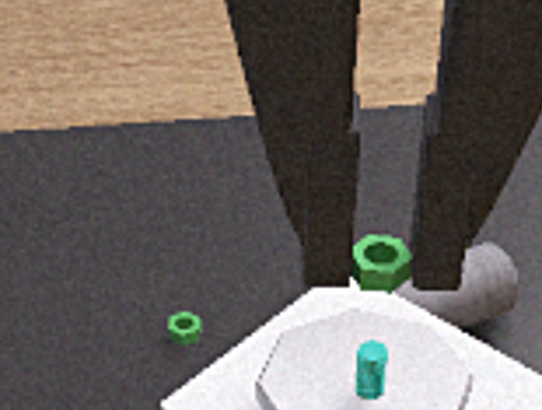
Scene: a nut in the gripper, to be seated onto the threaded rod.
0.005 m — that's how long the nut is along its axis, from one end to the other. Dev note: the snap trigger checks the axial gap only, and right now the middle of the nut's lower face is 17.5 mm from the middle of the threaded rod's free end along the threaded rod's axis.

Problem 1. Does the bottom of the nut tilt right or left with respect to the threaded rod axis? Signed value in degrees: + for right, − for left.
0
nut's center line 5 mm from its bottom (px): (380, 253)
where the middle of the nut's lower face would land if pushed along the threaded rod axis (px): (372, 347)
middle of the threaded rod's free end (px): (372, 350)
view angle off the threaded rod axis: 47 deg
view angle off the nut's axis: 50 deg
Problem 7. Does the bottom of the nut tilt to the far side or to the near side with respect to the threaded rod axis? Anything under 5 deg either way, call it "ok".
ok
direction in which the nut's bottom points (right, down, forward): [0.00, 0.68, 0.73]
